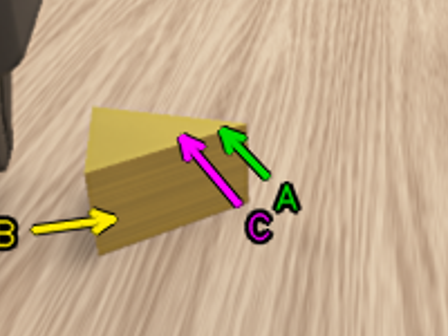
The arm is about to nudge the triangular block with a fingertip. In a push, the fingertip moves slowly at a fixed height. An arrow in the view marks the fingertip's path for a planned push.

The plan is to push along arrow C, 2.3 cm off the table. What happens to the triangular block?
It slides, and turns counterclockwise by about 60° (seen from above).
